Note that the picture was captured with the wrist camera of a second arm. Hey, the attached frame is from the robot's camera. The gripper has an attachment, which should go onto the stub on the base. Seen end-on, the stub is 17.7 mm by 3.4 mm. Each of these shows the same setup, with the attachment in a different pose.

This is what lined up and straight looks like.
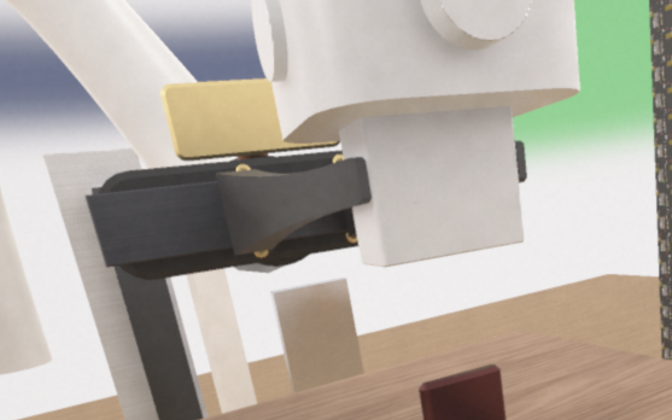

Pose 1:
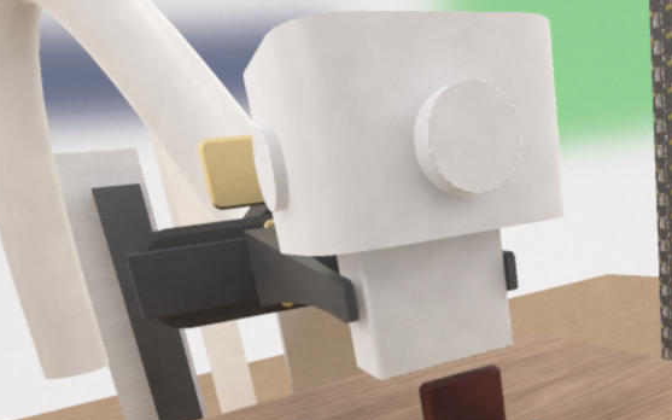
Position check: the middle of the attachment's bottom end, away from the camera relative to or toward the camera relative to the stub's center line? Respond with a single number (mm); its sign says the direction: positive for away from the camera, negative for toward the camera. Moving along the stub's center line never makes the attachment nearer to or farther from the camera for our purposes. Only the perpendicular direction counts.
0
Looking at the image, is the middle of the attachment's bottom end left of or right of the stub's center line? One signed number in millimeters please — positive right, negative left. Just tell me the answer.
-4
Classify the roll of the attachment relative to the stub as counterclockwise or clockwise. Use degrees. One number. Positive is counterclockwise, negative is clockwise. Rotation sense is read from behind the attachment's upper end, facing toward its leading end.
2
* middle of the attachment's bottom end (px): [435, 356]

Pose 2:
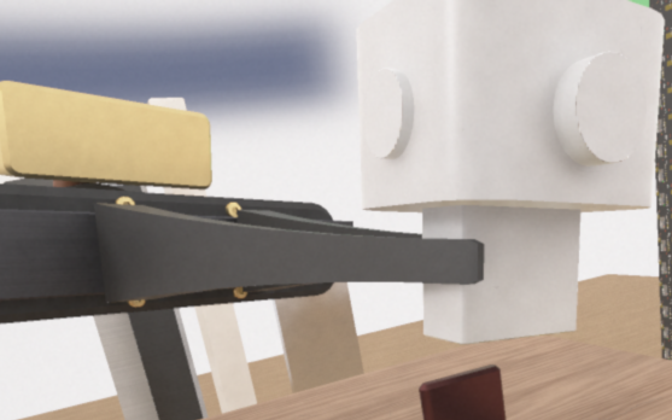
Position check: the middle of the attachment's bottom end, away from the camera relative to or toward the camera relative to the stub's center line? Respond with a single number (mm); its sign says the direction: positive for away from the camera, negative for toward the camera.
1
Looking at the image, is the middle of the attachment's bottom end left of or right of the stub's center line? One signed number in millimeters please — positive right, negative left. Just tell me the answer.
9
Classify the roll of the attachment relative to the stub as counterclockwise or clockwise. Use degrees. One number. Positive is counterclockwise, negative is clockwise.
9
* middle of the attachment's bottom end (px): [501, 333]

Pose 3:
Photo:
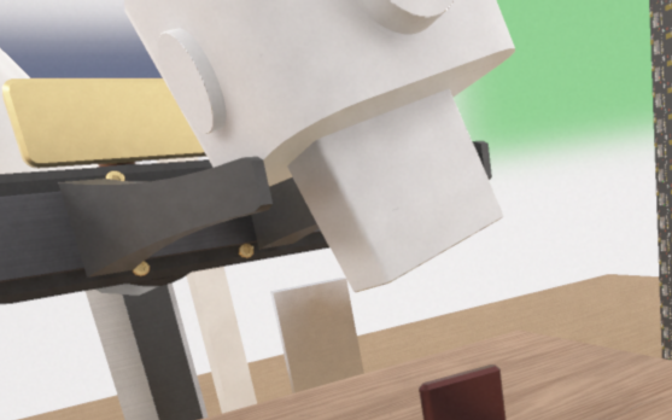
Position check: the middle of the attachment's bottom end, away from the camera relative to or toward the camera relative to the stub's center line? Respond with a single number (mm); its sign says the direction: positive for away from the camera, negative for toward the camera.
-4
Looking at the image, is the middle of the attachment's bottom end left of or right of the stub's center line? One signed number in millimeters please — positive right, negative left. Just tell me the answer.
-2
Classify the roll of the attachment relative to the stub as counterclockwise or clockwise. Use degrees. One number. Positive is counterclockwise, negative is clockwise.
13
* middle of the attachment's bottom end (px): [430, 254]

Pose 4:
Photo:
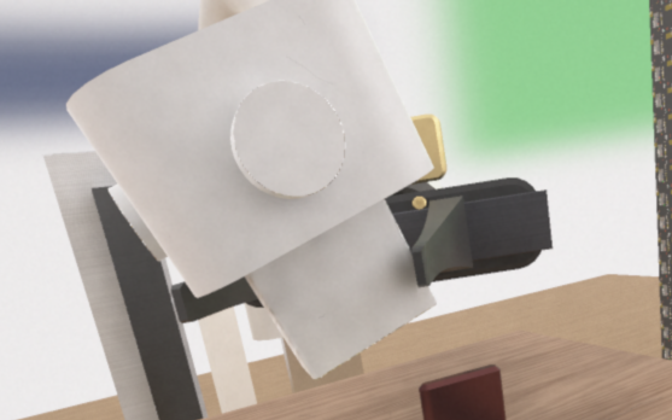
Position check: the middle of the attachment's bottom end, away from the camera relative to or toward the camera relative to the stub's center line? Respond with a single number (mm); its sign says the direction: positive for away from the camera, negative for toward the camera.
5
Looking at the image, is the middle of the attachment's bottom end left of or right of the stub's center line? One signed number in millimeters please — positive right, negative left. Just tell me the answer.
-16
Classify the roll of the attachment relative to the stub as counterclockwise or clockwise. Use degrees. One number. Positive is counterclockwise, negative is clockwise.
-1
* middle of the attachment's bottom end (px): [369, 336]

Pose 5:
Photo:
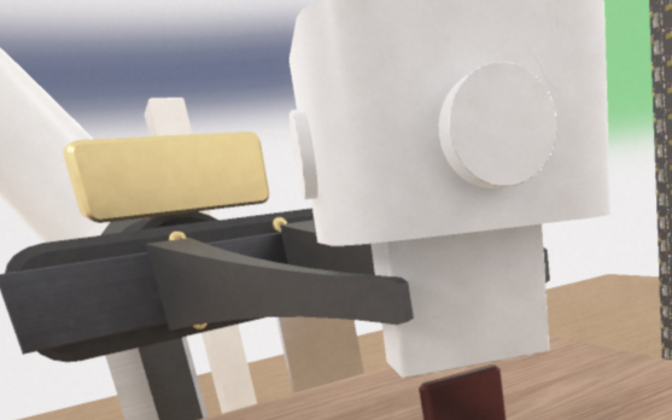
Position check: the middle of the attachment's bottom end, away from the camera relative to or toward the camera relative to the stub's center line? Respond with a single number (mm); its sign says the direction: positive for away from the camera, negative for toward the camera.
-5
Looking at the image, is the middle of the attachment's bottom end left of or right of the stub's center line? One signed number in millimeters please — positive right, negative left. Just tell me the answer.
2
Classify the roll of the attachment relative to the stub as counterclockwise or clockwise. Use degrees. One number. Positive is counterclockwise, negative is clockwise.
-7
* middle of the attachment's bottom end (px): [466, 357]

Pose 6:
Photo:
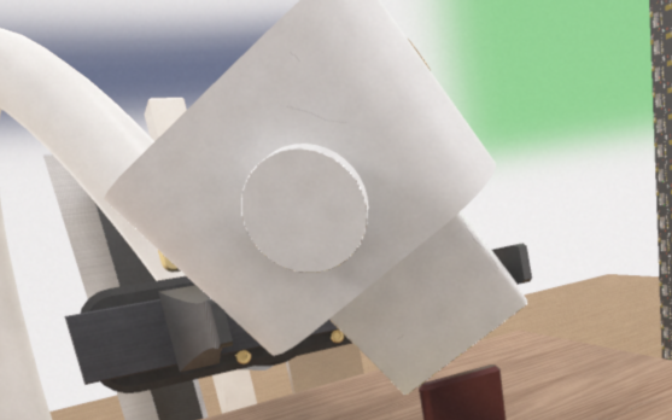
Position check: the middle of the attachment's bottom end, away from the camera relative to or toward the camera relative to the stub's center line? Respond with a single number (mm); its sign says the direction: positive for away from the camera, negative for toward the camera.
-3
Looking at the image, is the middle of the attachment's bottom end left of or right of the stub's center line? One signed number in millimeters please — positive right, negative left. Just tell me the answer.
1
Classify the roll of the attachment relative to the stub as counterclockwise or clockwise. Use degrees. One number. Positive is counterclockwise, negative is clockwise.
-24
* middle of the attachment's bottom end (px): [460, 336]

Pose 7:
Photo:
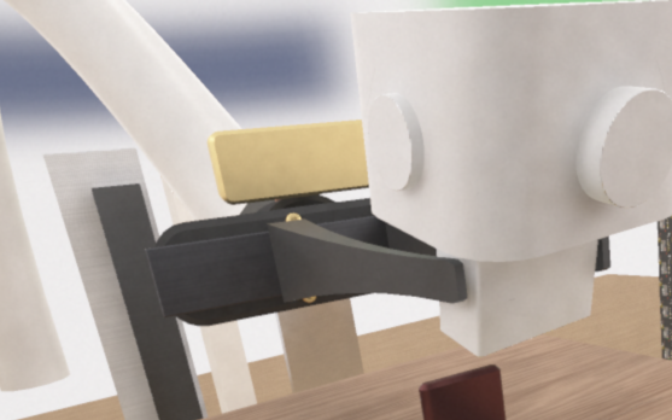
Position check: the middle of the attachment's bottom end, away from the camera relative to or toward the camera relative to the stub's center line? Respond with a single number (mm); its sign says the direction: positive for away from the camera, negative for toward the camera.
4
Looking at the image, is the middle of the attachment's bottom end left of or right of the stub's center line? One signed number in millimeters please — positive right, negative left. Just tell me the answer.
12
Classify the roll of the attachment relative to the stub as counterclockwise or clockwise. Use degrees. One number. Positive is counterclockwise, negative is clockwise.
7
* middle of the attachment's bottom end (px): [516, 323]
